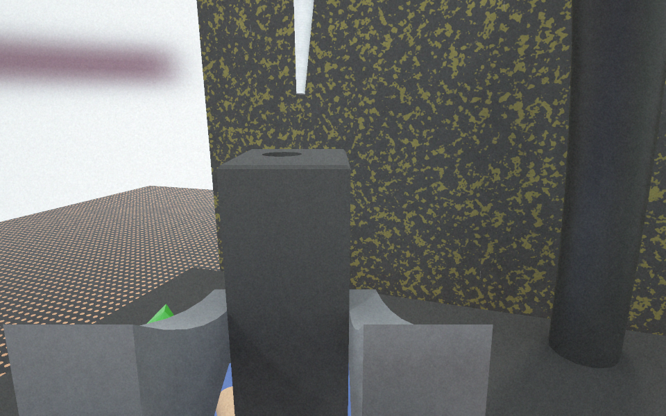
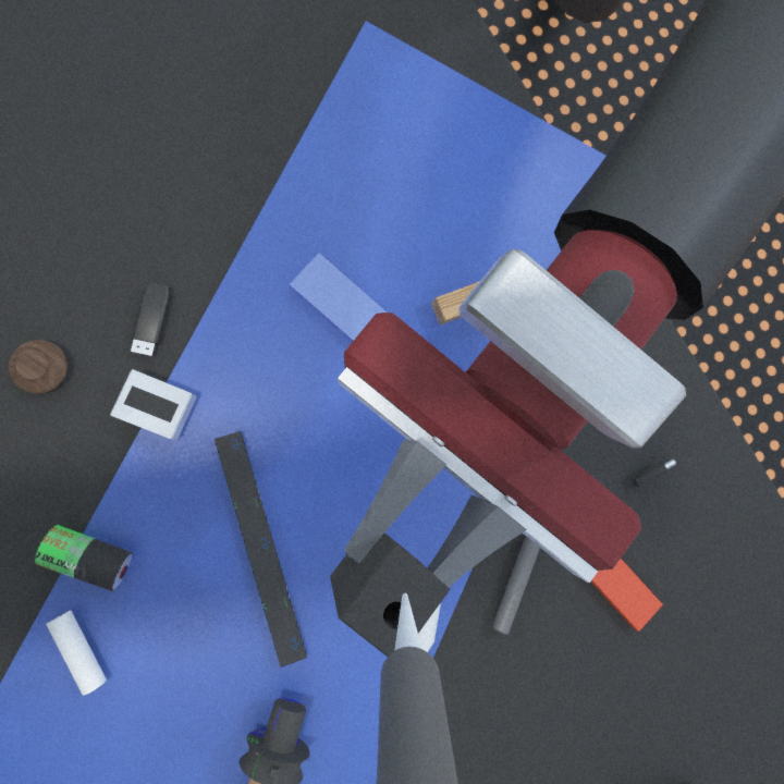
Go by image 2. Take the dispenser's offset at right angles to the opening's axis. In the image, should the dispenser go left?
Yes
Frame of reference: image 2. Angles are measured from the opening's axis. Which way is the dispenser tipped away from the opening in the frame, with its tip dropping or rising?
rising
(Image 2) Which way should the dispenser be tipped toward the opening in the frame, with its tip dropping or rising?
dropping
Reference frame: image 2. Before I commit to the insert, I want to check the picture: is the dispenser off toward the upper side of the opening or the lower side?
It's off toward the upper side in the picture.
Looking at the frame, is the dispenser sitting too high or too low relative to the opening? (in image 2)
Too high
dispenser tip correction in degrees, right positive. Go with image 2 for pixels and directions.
-8.1
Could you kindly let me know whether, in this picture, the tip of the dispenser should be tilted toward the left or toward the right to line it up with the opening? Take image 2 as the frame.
The tip should be tilted toward the left.
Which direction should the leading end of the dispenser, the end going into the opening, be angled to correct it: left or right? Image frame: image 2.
left
